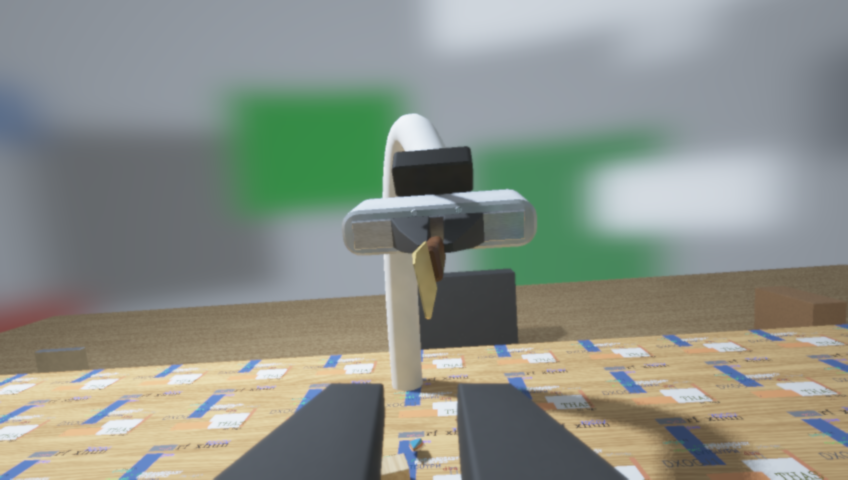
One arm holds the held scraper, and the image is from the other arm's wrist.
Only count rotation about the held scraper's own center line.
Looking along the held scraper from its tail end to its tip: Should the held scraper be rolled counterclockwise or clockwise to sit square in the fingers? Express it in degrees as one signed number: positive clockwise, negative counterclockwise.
-9
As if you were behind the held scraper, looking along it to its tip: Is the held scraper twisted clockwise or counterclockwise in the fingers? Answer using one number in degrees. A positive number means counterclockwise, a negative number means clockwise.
-9
